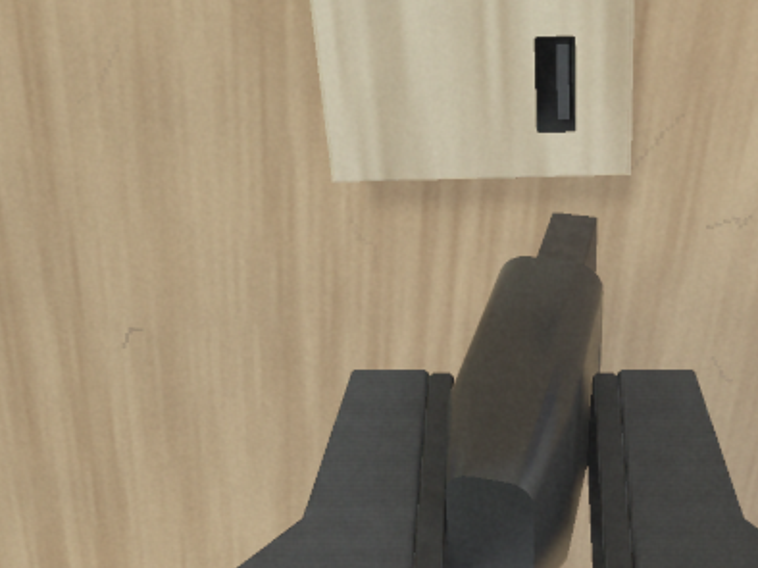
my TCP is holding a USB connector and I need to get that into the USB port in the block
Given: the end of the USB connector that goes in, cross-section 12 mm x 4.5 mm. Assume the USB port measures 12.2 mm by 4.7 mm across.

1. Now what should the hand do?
Tilt the USB connector's tail end 12° right, pivoting on its tip. Shift the USB connector 1 mm left and 9 mm closer to the camera. Then slide it straight in.
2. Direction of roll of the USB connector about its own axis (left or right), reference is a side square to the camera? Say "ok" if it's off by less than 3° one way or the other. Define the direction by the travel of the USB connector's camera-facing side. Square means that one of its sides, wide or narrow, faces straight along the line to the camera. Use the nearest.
Left
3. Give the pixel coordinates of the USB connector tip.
(573, 264)
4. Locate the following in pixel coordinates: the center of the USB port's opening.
(555, 85)
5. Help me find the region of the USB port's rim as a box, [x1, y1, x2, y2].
[533, 35, 576, 133]
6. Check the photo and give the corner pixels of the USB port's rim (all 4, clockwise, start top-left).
(533, 36), (575, 35), (576, 132), (536, 133)
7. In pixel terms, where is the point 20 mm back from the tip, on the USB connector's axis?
(532, 403)
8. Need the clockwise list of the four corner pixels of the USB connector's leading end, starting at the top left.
(552, 210), (598, 215), (594, 316), (551, 310)
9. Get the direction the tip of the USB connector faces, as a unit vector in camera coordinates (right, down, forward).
[0.21, -0.42, 0.88]
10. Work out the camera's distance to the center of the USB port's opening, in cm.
11.8 cm
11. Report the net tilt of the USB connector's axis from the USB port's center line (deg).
12
